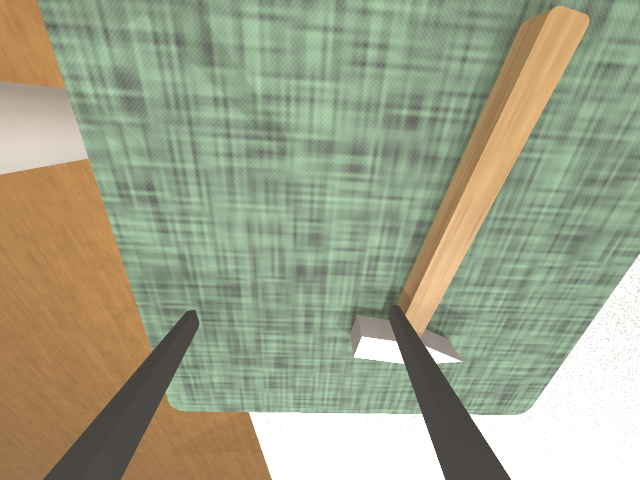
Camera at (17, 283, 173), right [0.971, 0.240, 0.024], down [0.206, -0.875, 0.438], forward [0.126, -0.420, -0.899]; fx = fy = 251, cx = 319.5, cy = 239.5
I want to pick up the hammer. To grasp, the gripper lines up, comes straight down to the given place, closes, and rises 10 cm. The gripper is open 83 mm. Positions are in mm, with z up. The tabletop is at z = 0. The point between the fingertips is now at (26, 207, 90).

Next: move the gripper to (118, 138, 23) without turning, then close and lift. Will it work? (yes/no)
no
